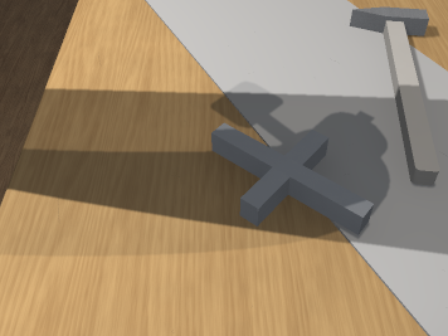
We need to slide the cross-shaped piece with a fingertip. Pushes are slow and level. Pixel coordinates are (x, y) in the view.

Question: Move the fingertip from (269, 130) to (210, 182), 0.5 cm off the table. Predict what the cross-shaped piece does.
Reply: It slides, and turns counterclockwise by about 40° (seen from above).
